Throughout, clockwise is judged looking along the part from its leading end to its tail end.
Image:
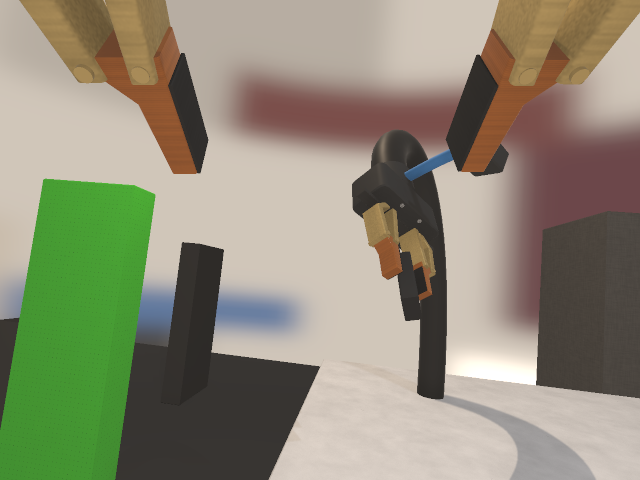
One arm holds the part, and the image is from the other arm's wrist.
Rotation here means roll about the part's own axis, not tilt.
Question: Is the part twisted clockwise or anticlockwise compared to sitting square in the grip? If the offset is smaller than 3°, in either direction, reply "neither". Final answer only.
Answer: clockwise
